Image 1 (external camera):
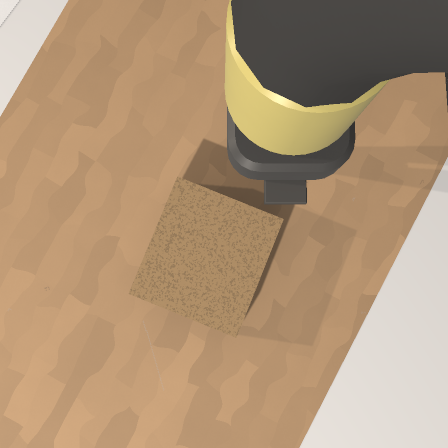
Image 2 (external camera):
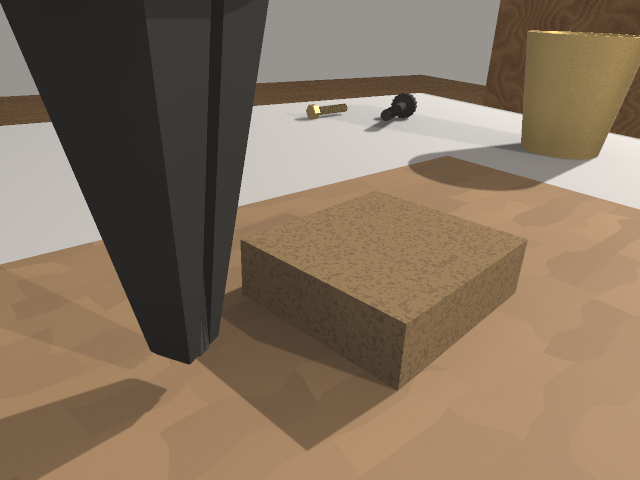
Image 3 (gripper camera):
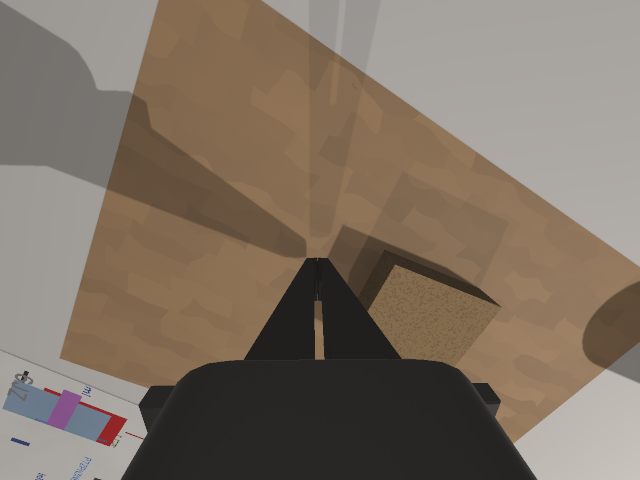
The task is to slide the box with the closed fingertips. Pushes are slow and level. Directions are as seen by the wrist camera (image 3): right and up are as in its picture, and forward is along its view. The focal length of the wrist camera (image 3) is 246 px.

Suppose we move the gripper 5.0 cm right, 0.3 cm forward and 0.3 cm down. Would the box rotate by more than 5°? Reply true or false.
true

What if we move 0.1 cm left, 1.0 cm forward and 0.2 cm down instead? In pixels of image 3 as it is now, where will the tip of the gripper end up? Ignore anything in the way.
(316, 267)
